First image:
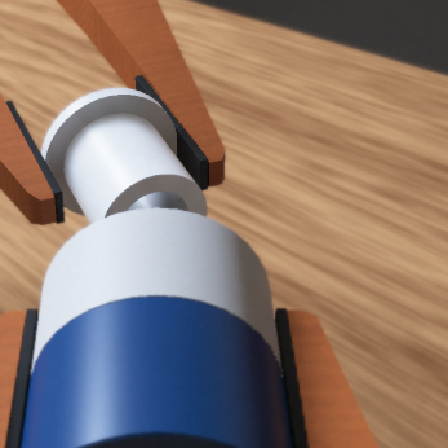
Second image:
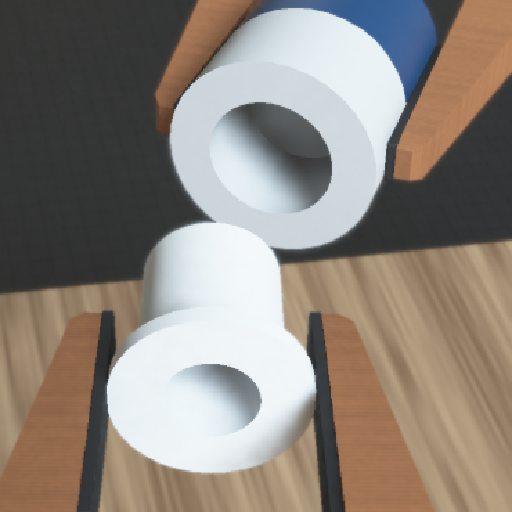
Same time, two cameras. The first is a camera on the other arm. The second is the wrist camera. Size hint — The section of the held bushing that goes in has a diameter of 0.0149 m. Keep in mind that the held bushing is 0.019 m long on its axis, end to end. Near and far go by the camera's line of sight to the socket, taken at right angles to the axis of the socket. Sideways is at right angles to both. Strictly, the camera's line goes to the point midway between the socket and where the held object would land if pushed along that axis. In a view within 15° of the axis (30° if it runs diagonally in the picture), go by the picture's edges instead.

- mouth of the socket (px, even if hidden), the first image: (156, 302)
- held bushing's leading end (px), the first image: (155, 223)
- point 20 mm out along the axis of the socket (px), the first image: (156, 203)
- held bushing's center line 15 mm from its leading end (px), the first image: (117, 165)
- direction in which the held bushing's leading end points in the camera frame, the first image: [0.36, 0.57, -0.74]
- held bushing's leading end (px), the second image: (211, 278)
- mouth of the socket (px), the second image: (269, 159)
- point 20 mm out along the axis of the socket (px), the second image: (209, 254)
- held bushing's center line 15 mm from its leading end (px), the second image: (211, 372)
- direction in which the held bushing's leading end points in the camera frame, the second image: [0.03, -0.60, 0.80]
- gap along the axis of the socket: 20 mm
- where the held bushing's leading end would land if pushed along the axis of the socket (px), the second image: (270, 181)
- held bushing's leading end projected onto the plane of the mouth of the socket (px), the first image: (155, 323)
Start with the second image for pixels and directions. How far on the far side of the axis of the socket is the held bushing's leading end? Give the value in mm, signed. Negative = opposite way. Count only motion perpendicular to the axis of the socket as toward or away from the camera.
+3
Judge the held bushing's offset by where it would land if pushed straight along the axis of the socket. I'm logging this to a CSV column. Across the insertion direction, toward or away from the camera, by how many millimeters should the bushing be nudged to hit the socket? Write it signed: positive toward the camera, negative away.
3
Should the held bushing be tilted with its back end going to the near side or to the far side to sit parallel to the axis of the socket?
far side
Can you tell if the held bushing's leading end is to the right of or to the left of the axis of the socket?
right
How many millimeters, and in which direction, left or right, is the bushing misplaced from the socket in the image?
2 mm, right
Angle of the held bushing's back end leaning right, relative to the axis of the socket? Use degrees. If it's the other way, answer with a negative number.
+19
